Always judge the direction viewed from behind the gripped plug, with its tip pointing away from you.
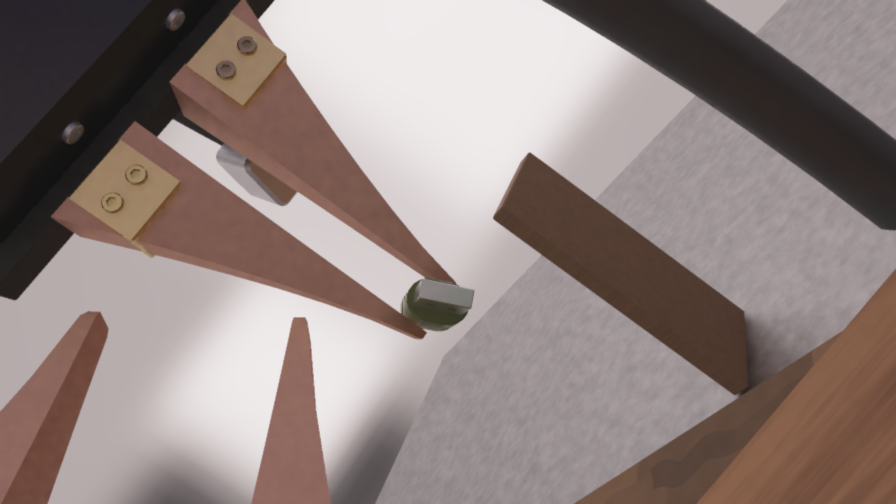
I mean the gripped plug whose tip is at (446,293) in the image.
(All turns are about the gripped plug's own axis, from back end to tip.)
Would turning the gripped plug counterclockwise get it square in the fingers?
yes
